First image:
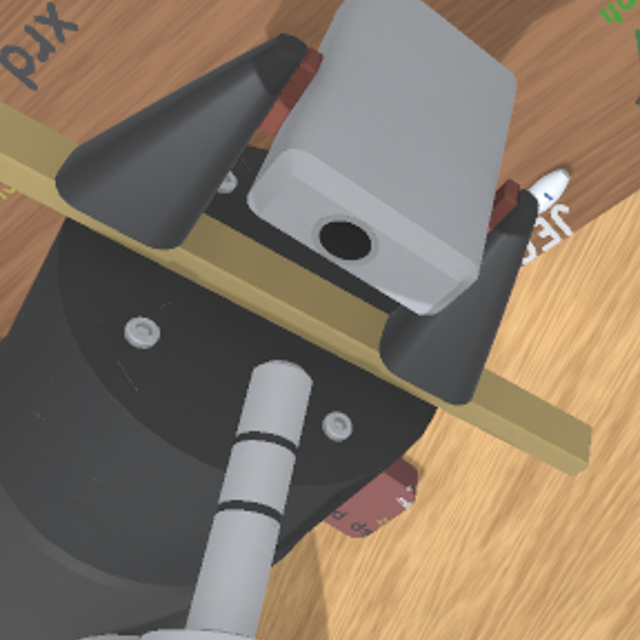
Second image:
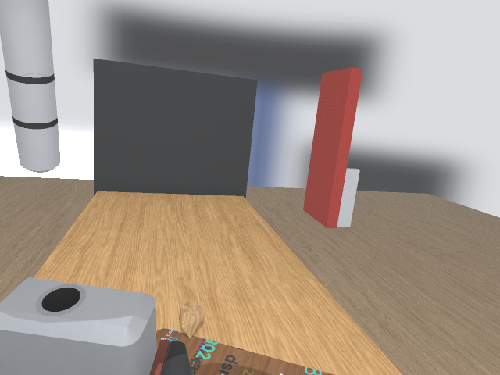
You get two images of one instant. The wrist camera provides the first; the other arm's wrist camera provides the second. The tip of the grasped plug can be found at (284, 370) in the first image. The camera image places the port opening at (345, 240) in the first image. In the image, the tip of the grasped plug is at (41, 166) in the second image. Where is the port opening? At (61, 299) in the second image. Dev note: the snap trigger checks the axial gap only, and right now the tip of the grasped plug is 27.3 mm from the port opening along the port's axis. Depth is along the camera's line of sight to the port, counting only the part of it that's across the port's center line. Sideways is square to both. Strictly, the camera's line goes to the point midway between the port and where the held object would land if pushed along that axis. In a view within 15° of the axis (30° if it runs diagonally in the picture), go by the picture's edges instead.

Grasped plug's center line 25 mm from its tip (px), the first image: (229, 595)
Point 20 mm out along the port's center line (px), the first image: (306, 351)
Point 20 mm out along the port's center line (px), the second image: (47, 213)
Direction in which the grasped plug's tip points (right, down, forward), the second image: [-0.23, 0.82, 0.53]
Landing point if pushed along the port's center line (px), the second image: (60, 283)
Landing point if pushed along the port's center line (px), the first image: (343, 211)

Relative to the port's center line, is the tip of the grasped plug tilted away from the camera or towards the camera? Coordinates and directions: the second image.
Away

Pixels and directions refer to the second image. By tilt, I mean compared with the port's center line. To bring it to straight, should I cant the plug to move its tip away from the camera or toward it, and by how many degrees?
Tip toward the camera, 11.2°

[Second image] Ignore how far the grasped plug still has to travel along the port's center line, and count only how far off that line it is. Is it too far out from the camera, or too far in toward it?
Too far out from the camera, 5.1 mm.

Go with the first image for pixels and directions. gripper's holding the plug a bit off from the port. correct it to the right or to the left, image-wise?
to the right

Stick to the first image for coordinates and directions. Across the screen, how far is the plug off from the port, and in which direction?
1.5 mm to the left

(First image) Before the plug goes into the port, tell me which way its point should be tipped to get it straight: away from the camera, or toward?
Away
